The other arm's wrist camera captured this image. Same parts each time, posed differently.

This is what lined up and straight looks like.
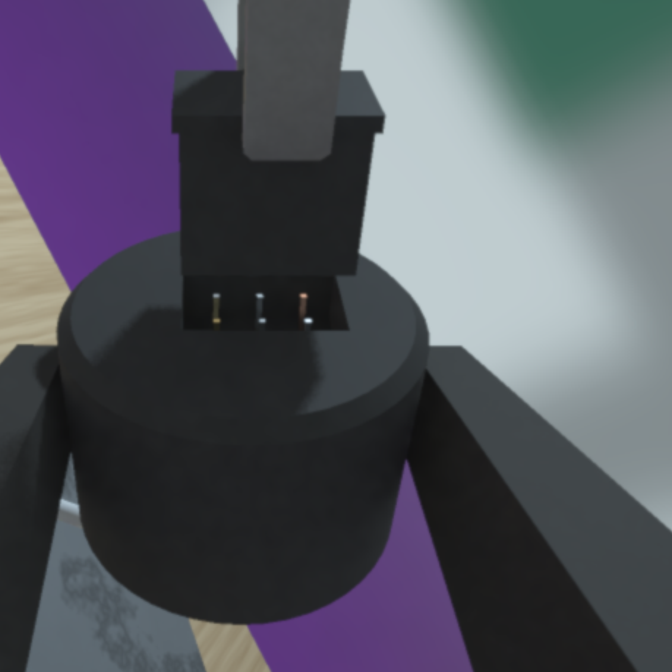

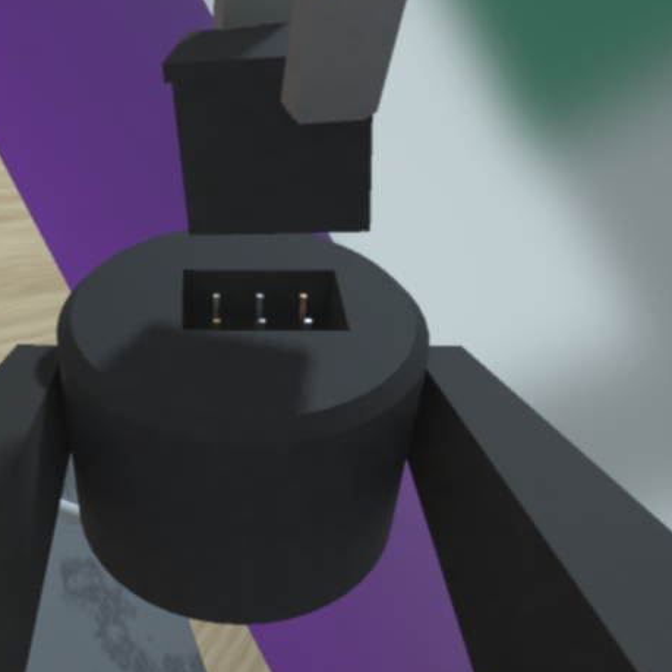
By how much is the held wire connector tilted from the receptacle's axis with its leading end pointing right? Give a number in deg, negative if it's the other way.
+6
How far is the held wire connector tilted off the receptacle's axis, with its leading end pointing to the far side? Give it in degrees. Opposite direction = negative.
-3
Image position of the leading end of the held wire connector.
(282, 209)
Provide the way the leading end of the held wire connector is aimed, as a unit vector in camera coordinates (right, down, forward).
[0.10, 0.83, 0.55]

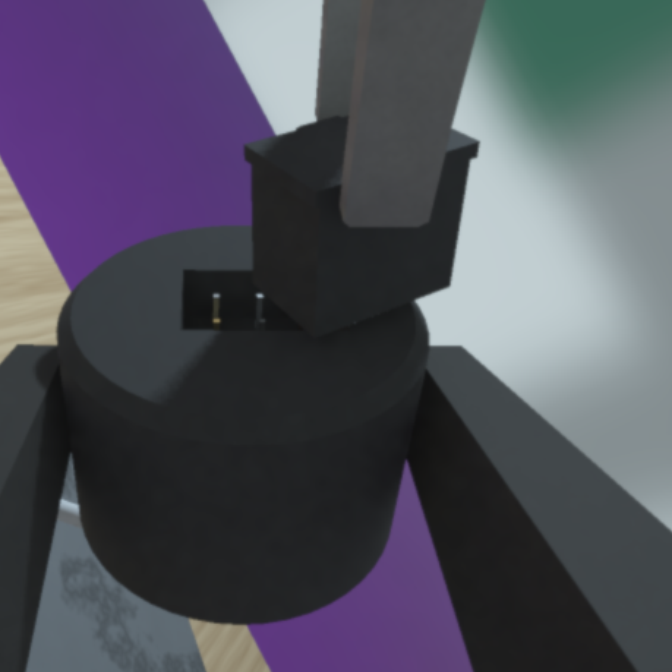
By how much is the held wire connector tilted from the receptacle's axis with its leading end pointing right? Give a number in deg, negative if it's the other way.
+3
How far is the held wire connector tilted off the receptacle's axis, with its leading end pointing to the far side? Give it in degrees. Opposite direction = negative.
+1
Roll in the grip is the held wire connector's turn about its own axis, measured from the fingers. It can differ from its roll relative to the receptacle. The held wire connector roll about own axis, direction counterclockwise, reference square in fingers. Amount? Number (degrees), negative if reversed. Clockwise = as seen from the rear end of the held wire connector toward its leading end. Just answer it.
+28
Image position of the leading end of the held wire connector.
(349, 286)
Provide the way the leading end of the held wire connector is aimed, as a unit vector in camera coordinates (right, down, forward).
[0.06, 0.79, 0.61]

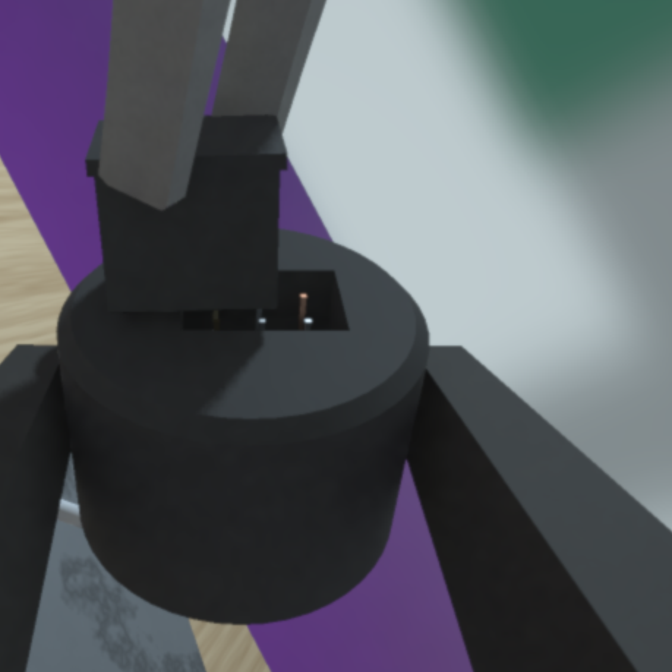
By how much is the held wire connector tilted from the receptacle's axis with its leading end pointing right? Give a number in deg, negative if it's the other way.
+2
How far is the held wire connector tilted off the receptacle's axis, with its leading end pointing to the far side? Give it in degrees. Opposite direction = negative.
-4
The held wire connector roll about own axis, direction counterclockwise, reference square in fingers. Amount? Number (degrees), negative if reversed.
+30
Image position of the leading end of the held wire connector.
(192, 285)
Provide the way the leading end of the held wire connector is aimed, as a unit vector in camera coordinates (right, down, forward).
[0.03, 0.84, 0.54]
